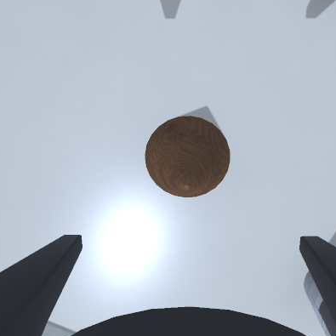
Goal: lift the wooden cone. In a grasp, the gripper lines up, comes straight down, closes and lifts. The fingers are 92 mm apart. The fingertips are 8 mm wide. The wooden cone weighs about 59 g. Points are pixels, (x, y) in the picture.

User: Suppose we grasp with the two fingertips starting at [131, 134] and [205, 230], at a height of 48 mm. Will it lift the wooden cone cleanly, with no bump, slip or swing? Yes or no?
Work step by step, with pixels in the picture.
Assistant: Way in: clear.
The fingers overlap it by 3 mm from their tips.
They only catch its edge, so the first finger pushes it aside.
Answer: No
